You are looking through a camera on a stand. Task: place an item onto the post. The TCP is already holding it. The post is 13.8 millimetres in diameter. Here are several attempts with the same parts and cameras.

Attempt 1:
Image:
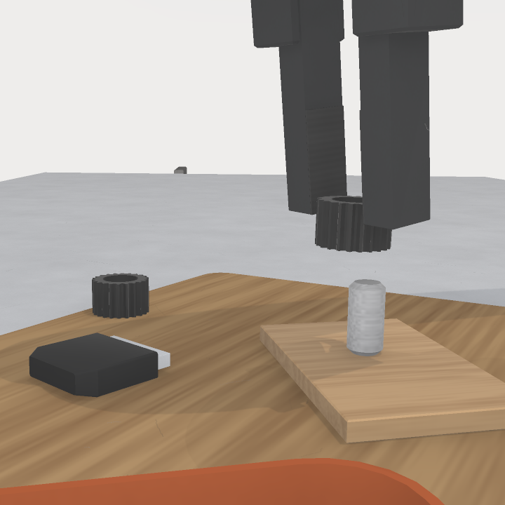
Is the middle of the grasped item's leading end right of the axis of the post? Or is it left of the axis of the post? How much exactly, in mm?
6.1 mm left
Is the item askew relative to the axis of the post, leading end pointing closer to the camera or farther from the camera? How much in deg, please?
1 deg farther
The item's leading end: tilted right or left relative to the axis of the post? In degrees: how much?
1 deg left
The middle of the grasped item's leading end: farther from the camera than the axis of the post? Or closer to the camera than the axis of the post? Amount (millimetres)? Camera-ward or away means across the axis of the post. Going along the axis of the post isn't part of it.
0.0 mm
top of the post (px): x=367, y=281
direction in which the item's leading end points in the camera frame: [-0.03, 0.98, 0.19]

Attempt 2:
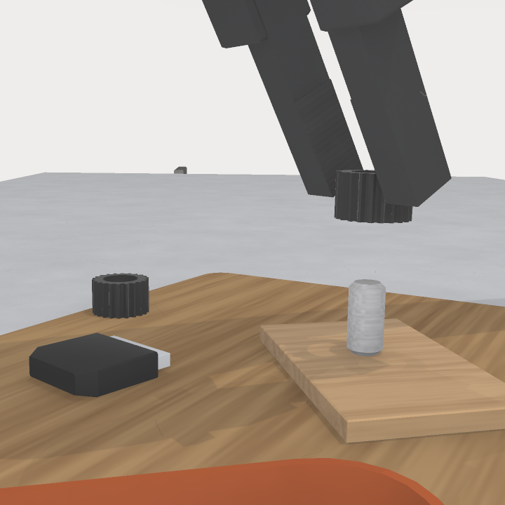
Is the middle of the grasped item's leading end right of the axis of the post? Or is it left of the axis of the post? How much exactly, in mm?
1.0 mm right
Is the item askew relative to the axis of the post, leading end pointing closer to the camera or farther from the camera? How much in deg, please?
0 deg
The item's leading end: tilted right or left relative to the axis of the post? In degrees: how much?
0 deg
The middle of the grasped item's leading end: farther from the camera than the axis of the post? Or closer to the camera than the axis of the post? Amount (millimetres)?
1.8 mm closer
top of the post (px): x=367, y=281
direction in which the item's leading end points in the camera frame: [-0.02, 0.99, 0.17]

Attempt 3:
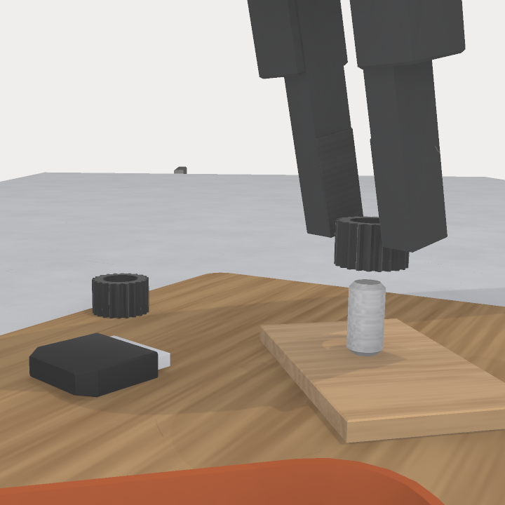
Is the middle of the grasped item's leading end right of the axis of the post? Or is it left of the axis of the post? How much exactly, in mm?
1.1 mm right
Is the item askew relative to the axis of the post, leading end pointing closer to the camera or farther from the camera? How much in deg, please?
0 deg
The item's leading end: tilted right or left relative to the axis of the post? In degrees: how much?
0 deg
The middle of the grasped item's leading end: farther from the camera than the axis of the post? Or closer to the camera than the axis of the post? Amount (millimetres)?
5.9 mm farther
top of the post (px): x=367, y=281
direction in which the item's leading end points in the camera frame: [-0.02, 0.99, 0.17]

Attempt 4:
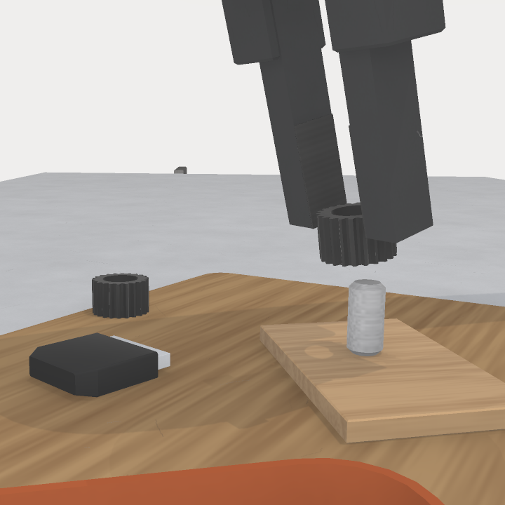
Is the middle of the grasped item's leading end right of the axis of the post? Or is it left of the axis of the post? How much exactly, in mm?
3.8 mm left
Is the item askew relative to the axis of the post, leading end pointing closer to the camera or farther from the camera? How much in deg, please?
6 deg farther
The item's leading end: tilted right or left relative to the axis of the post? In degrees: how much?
6 deg right
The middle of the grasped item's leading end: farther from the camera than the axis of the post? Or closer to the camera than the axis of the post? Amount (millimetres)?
3.9 mm closer
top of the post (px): x=367, y=281
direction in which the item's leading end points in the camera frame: [0.11, 0.96, 0.25]

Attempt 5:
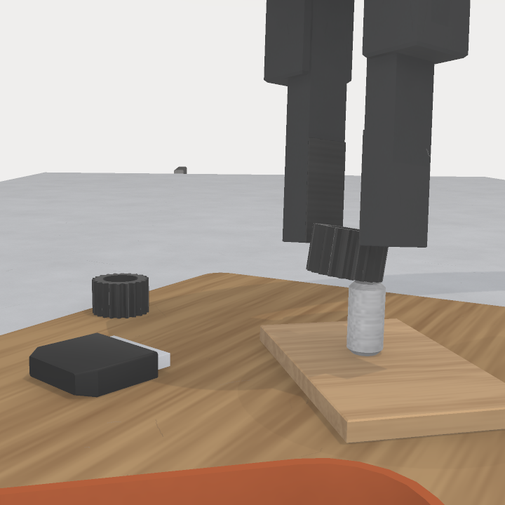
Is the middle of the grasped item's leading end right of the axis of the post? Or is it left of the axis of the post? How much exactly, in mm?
8.7 mm left
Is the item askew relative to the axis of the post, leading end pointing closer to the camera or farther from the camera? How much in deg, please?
6 deg closer
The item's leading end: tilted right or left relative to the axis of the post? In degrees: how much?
7 deg left
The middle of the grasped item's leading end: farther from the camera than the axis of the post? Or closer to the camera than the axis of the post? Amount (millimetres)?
8.1 mm closer
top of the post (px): x=367, y=281
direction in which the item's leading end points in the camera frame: [-0.15, 0.99, 0.09]

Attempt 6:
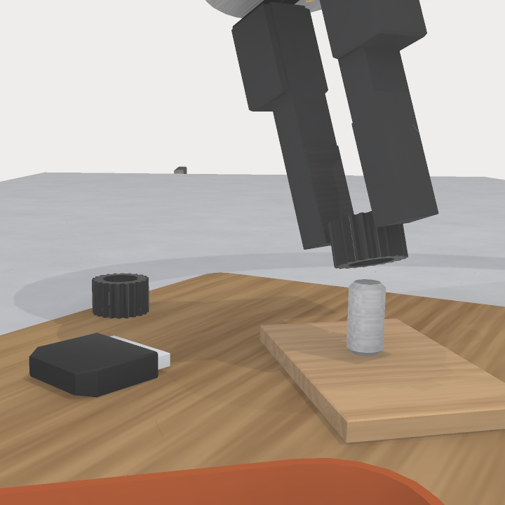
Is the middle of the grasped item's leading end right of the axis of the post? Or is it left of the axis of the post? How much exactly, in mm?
1.1 mm right
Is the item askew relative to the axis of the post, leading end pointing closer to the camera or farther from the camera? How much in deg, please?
16 deg closer
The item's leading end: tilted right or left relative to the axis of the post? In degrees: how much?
11 deg right
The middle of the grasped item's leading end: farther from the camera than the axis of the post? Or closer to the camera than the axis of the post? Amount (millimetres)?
5.1 mm farther
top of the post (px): x=367, y=281
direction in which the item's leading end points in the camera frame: [0.13, 0.98, -0.14]

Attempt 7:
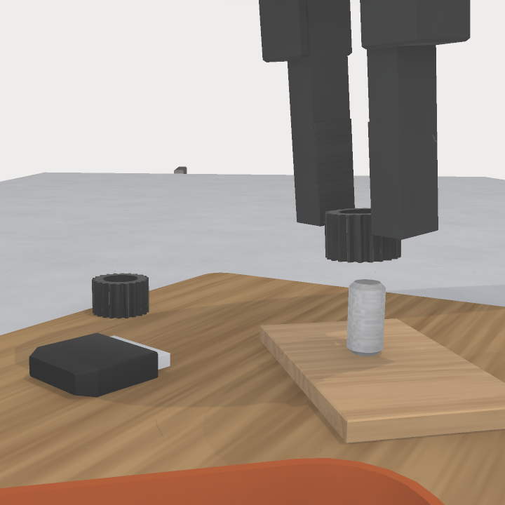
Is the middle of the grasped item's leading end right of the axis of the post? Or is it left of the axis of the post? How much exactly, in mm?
2.0 mm left
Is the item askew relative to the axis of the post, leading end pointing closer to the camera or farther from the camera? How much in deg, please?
0 deg
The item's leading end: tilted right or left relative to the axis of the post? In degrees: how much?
3 deg right
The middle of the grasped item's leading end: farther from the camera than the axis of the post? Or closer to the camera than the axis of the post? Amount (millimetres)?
1.6 mm farther
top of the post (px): x=367, y=281
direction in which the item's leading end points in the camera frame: [0.04, 0.99, 0.15]

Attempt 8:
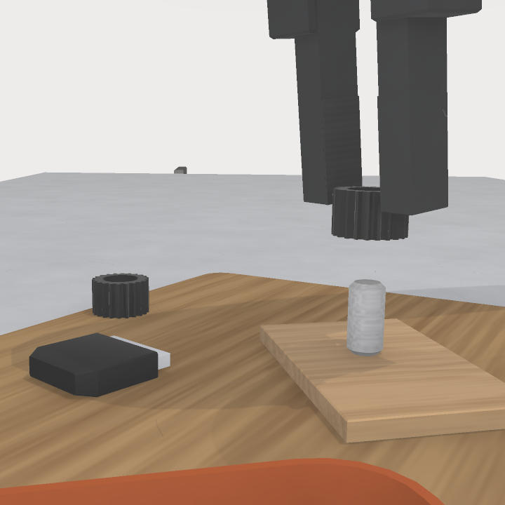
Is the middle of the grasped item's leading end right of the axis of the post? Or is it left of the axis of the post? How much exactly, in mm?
0.0 mm
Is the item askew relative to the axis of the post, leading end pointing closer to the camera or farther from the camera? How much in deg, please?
0 deg
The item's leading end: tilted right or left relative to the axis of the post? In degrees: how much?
0 deg
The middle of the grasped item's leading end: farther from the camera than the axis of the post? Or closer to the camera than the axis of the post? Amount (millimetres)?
0.0 mm
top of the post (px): x=367, y=281
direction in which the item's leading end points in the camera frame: [-0.01, 0.99, 0.16]
